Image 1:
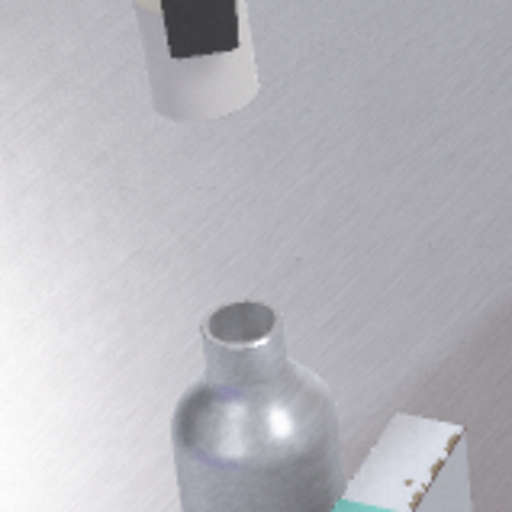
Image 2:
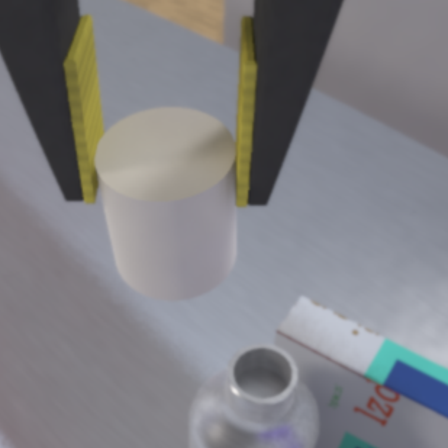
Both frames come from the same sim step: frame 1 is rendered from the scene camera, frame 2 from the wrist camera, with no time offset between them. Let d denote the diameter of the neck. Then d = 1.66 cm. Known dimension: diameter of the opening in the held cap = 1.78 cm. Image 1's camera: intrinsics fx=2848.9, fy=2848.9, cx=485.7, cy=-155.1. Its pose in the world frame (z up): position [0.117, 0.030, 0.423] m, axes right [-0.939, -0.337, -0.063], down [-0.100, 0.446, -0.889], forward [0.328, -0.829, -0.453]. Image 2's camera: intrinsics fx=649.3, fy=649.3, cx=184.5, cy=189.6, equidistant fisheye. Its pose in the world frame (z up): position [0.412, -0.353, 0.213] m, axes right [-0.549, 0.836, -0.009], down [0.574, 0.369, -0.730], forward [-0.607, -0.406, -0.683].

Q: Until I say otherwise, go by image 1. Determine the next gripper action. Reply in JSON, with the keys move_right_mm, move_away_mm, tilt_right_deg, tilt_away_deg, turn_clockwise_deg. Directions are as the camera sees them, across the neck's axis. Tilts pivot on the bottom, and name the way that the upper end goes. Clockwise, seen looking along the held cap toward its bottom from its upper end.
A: {"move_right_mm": 1.5, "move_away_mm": -19.0, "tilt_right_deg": 2, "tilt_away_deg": -3, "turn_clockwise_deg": 0}
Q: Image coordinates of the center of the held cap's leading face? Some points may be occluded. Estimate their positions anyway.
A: [204, 94]
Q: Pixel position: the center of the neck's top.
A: [241, 322]
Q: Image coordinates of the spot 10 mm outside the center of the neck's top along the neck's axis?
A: [236, 281]
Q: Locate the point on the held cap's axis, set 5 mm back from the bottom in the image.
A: [201, 72]
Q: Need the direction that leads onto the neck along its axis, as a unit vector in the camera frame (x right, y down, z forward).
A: [0.06, 0.89, 0.45]
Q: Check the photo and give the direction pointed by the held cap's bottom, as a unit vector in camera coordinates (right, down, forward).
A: [0.11, 0.90, 0.42]
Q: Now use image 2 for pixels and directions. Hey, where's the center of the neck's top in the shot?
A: [262, 372]
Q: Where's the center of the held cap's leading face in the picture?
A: [175, 252]
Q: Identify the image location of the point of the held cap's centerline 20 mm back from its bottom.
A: [166, 170]
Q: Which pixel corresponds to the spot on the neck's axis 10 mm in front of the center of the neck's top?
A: [266, 349]
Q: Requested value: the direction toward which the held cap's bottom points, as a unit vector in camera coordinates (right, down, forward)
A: [0.06, 0.71, 0.70]
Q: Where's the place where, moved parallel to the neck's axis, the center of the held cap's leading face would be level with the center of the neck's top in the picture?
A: [179, 373]
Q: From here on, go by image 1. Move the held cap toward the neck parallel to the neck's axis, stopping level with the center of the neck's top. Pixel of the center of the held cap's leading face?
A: [227, 268]
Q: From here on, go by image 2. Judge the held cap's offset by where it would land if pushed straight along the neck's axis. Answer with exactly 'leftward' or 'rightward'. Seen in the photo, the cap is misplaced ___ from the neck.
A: leftward
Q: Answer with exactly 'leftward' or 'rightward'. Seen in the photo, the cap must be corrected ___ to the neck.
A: rightward
